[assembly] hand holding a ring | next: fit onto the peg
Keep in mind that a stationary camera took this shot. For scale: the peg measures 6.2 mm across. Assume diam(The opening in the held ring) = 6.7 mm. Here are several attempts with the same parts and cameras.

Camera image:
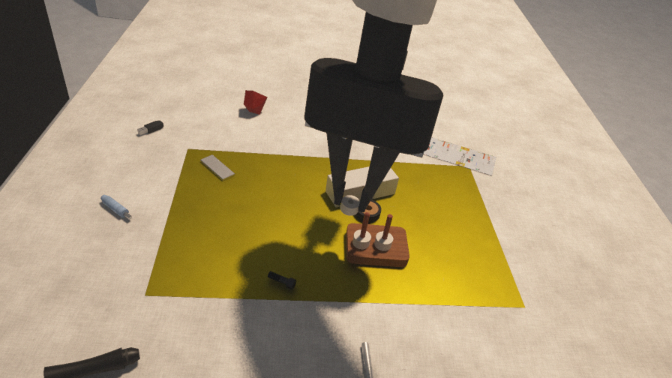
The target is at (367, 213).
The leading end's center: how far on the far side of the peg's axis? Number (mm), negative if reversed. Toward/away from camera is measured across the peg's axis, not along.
1
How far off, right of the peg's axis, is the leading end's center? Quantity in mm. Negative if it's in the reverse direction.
-21

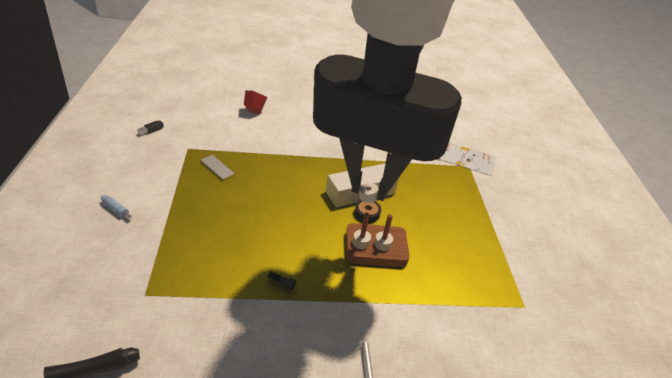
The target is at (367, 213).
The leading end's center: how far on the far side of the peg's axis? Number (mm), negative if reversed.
3
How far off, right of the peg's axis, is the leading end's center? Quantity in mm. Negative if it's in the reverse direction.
-2

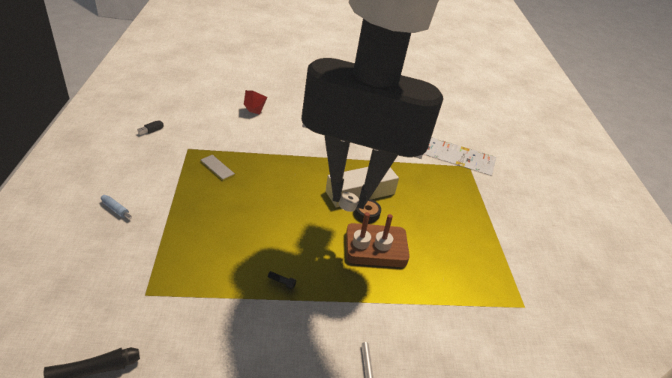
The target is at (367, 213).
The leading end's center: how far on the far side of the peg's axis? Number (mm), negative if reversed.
3
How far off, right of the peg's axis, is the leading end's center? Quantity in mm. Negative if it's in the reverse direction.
-24

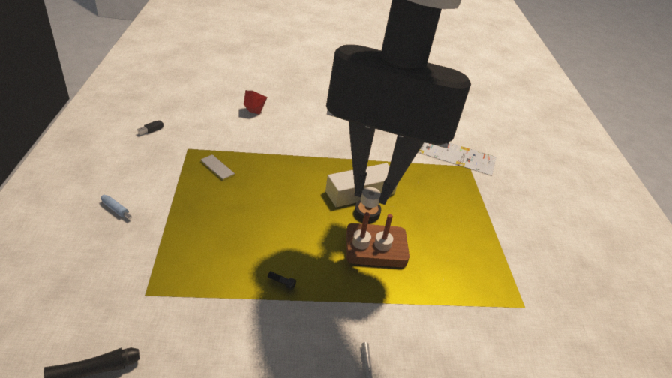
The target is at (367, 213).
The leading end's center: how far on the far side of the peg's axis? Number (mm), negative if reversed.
0
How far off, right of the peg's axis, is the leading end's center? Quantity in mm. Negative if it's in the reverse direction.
0

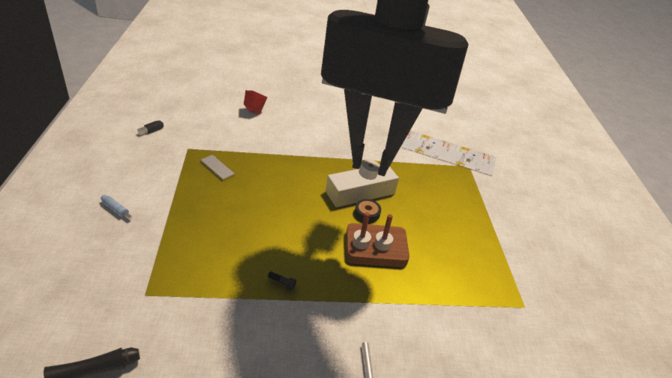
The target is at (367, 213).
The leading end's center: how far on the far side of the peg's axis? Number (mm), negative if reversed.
9
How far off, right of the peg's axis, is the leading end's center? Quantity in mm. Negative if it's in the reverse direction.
-9

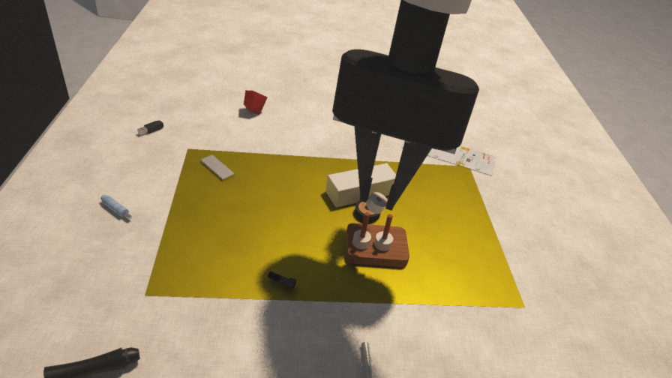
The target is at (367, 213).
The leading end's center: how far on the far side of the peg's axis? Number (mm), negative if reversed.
-6
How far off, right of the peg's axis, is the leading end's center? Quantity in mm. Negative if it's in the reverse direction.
6

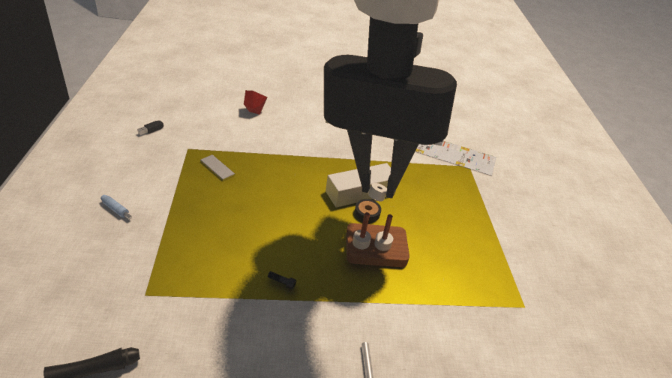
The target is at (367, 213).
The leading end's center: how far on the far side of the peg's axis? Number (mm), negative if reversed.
29
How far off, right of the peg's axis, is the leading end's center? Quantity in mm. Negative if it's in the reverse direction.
5
